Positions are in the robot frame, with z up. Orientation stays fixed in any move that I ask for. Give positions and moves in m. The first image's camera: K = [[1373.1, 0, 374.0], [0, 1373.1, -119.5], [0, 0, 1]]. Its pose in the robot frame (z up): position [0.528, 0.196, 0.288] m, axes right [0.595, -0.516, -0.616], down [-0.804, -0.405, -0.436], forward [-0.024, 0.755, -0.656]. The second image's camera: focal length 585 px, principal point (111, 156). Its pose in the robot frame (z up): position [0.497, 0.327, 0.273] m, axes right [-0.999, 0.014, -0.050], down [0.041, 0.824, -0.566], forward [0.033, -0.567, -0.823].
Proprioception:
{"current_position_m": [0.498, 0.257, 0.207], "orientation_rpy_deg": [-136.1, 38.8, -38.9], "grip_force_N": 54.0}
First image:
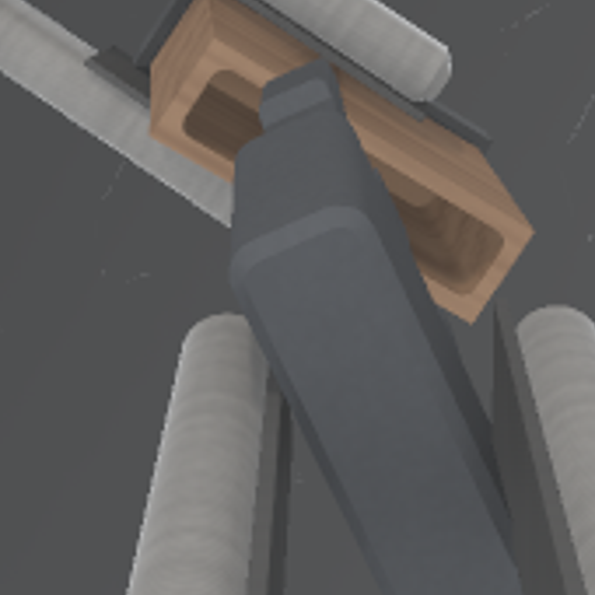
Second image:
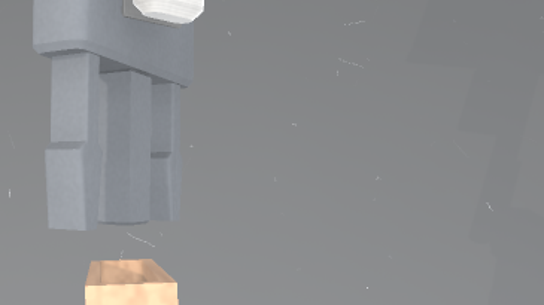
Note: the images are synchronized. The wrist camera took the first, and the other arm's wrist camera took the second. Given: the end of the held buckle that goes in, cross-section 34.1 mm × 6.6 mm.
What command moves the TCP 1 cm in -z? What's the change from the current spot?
[0.000, 0.000, -0.010]
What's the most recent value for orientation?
[-136.1, 38.8, -38.9]
